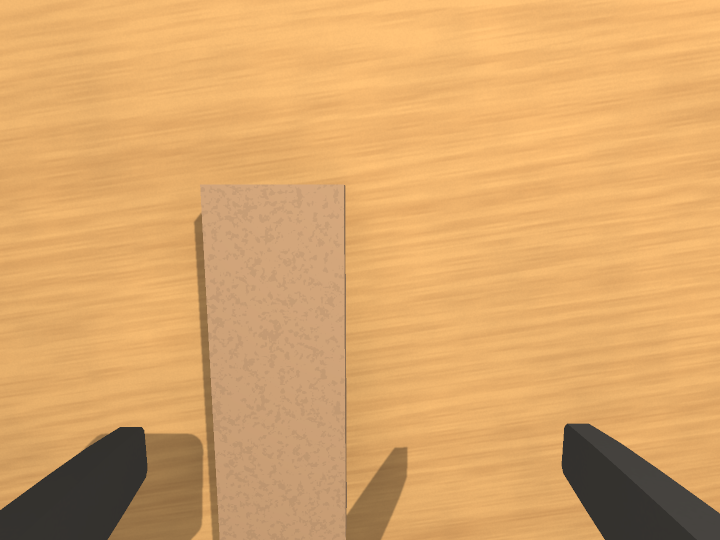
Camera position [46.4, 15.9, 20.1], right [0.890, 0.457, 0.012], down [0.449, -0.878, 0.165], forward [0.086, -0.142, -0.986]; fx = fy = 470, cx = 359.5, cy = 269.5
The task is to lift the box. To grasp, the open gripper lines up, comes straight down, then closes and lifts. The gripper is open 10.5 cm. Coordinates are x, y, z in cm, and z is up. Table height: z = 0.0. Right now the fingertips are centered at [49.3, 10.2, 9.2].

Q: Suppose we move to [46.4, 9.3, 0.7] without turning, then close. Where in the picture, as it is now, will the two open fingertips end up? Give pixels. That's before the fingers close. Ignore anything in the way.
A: [162, 329] and [408, 328]

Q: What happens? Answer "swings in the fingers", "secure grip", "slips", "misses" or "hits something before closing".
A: secure grip

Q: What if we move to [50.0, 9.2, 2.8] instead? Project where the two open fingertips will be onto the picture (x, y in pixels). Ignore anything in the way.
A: [225, 389] and [494, 387]

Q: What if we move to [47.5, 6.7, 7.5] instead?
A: [66, 490] and [422, 487]

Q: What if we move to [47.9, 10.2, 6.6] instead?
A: [142, 383] and [487, 381]

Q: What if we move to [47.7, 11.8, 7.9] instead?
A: [135, 347] and [521, 344]
